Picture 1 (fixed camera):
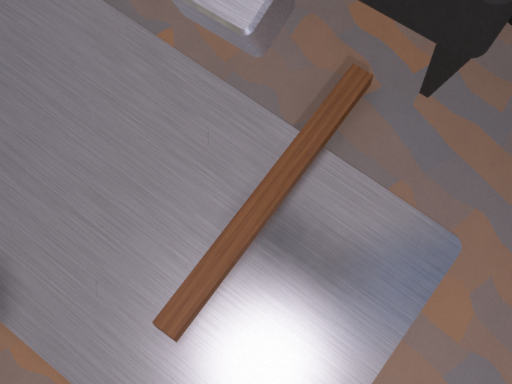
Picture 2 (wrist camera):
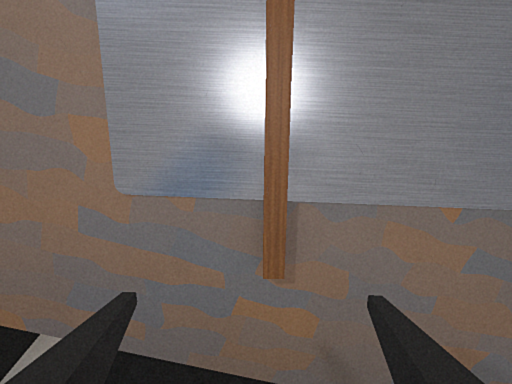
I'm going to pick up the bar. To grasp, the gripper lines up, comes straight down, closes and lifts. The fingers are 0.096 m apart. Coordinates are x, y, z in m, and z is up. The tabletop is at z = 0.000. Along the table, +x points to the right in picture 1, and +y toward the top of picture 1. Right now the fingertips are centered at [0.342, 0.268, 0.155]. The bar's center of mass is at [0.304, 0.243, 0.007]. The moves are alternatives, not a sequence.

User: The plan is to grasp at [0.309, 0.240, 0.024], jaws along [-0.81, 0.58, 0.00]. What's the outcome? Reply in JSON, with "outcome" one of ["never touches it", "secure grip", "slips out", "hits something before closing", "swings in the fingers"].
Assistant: {"outcome": "never touches it"}

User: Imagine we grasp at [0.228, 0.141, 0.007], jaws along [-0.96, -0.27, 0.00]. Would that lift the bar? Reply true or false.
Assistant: false

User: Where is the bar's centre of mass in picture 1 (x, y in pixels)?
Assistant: [271, 192]

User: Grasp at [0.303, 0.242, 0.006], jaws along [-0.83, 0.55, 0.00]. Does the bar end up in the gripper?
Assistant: Yes

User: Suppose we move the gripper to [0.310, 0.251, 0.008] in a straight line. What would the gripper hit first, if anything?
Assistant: Nothing

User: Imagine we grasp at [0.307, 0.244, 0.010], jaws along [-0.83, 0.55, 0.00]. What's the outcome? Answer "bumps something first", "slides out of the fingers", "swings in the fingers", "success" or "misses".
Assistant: success
